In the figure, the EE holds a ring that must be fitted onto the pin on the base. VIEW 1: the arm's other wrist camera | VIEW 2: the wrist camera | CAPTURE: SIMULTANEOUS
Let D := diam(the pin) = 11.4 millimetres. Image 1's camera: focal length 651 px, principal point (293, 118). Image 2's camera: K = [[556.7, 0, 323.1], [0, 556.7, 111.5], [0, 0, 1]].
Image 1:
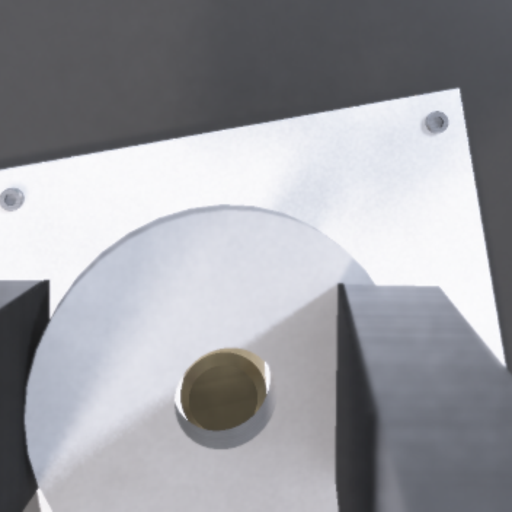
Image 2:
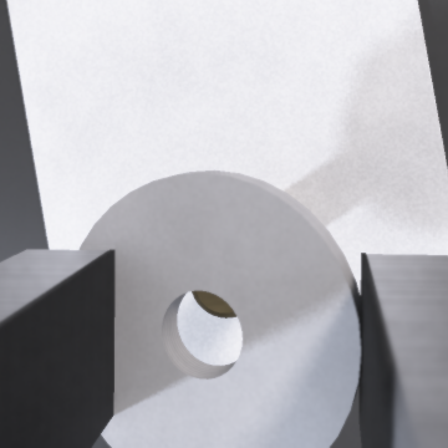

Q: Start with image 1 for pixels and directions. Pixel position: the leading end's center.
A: (222, 382)
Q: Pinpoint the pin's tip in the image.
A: (223, 399)
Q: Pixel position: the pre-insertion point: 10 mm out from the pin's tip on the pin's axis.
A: (220, 438)
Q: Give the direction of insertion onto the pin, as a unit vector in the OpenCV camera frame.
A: [-0.07, -0.02, 1.00]
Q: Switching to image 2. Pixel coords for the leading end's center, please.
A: (214, 323)
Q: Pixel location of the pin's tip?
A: (223, 283)
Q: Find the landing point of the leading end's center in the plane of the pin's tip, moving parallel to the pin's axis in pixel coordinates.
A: (223, 311)
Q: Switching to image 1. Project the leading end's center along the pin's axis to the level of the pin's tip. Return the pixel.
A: (223, 367)
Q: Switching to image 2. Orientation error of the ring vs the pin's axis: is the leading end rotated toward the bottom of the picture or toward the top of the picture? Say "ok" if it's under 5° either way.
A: ok
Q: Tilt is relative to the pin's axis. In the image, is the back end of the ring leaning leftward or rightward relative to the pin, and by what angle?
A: Leftward, 9°
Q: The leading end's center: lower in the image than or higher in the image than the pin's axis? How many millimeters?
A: 4.2 mm lower
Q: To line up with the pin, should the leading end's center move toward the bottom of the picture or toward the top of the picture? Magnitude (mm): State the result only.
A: 4.2 mm up
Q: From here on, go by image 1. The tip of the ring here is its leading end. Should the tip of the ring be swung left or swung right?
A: It should be swung right.
